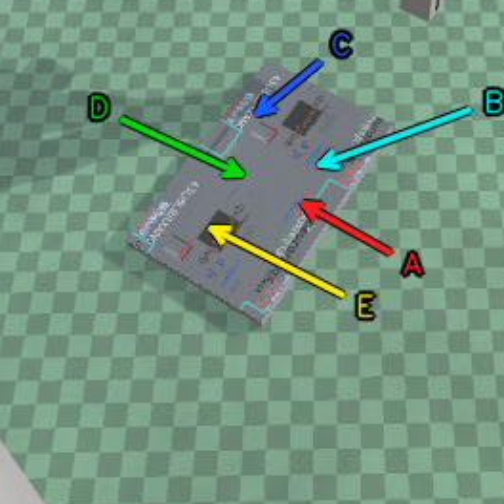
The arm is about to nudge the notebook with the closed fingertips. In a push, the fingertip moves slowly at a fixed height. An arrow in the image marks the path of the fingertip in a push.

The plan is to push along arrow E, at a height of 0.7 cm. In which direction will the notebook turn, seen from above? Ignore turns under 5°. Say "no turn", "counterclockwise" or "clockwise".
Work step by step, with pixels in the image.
The push goes from [342, 294] to [212, 228].
In the image, it goes mostly left.
The center of mass is at [265, 183].
The push's line passes below the center of mass.
Pushing left, below the center of mass, turns it clockwise.
Answer: clockwise
